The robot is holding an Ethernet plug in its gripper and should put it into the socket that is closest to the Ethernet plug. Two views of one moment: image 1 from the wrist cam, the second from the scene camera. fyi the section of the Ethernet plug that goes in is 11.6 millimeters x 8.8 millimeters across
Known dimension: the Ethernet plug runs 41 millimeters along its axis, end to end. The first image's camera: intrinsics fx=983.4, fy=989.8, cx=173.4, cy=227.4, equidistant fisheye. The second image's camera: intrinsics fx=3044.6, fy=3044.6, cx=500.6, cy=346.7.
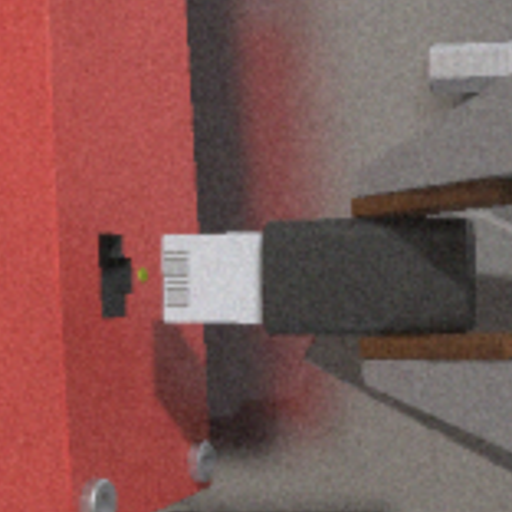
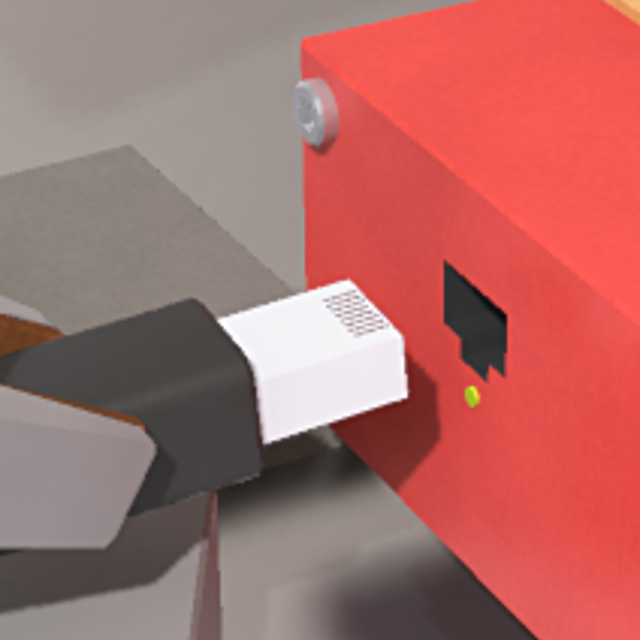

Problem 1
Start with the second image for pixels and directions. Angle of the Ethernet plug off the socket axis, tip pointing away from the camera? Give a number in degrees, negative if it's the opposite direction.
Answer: -5
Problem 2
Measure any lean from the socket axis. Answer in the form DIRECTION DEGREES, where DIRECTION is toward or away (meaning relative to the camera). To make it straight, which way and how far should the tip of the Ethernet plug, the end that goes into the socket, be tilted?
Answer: away 5
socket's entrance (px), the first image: (112, 275)
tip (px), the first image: (171, 278)
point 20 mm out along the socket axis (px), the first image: (241, 267)
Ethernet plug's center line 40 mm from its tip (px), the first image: (464, 274)
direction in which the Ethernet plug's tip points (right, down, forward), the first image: [-0.92, 0.03, 0.39]
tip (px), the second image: (379, 337)
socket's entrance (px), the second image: (474, 318)
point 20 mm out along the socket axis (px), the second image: (281, 371)
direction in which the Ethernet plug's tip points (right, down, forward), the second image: [0.89, -0.29, 0.36]
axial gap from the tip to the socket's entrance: 9.5 mm
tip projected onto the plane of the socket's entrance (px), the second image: (470, 312)
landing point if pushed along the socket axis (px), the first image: (112, 281)
